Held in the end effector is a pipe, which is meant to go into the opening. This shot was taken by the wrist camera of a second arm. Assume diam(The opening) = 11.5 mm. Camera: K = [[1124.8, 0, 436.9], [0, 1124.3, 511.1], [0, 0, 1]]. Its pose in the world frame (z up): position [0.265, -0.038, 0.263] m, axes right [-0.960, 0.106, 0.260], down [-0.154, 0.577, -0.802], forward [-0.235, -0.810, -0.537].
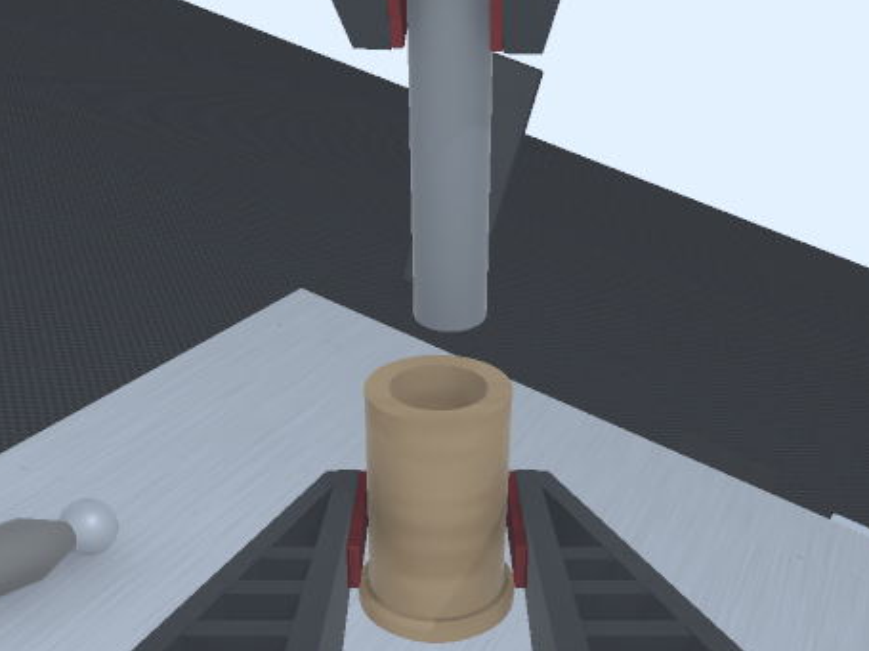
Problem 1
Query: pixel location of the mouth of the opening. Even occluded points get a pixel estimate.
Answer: (438, 386)
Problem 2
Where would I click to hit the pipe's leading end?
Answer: (450, 312)
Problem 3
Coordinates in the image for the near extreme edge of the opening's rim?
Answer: (437, 410)
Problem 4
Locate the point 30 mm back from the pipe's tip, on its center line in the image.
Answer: (450, 68)
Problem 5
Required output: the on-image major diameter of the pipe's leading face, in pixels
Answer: 72 px
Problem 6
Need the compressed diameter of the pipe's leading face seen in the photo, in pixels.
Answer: 36 px
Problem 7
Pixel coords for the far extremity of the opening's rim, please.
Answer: (439, 364)
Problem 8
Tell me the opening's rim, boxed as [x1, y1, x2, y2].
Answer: [388, 365, 488, 410]
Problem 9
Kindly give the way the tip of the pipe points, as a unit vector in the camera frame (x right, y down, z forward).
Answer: [0.01, 0.77, 0.64]
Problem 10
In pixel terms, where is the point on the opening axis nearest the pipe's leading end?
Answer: (438, 366)
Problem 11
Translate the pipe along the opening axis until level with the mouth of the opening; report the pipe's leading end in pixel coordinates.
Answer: (449, 331)
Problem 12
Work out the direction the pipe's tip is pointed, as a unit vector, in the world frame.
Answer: [-0.27, -0.07, -0.96]
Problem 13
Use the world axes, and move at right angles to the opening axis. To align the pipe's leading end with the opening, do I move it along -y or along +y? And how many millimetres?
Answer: +y, 15 mm
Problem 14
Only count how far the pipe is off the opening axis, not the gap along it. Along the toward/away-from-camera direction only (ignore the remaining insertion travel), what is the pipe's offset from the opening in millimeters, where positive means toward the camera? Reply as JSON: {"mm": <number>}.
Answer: {"mm": -15}
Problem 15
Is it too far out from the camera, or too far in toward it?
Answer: Too far out from the camera, 15 mm.
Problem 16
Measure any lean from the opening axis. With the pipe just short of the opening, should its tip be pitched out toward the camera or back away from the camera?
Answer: Out toward the camera
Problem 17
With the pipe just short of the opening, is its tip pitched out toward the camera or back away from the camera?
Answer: Back away from the camera
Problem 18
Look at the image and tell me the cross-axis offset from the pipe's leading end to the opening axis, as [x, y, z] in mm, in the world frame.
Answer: [3.1, 15.0, -0.2]
